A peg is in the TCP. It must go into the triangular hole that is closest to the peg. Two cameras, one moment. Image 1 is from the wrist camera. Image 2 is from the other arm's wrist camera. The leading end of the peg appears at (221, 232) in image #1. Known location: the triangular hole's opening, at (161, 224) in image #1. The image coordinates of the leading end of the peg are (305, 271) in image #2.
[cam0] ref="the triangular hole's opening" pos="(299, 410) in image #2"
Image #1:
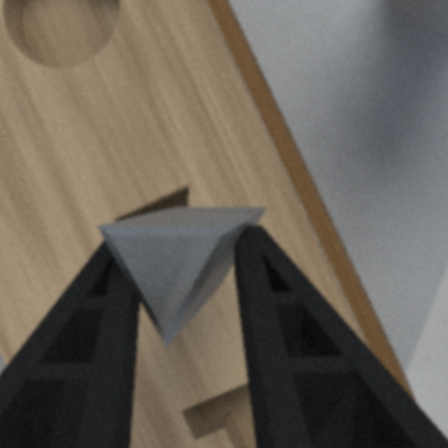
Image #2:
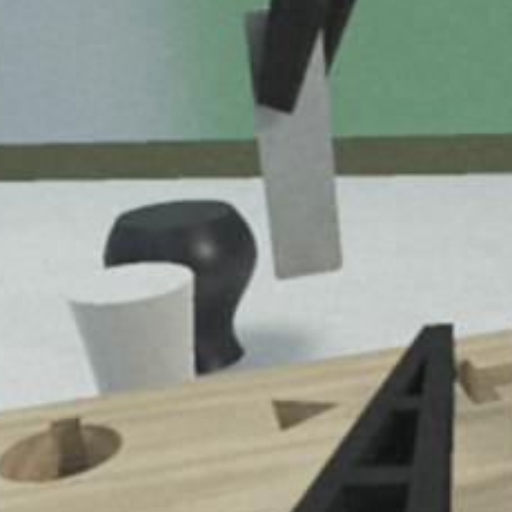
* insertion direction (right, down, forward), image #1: [0.17, -0.05, 0.98]
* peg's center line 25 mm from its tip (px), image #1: (202, 245)
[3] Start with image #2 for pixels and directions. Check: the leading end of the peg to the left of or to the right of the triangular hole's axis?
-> right
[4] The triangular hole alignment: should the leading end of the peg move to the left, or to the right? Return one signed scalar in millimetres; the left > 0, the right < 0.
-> 5
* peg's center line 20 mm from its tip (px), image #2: (295, 181)
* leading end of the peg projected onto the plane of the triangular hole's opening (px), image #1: (236, 223)
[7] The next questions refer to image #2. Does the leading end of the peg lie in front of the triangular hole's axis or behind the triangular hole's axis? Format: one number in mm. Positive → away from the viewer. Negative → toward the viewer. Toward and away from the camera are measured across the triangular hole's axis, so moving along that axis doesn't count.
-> 14
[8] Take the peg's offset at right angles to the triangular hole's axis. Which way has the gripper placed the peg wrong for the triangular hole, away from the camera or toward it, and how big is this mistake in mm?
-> Away from the camera, 14 mm.
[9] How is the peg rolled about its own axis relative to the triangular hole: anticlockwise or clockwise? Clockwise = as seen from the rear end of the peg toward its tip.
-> clockwise
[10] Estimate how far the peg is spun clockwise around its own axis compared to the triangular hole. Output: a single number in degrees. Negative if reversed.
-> 25
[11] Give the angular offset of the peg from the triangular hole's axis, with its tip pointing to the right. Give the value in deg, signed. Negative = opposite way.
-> 0
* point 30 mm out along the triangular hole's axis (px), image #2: (283, 277)
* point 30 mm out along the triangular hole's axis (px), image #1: (129, 234)
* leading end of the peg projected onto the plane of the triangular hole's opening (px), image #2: (317, 381)
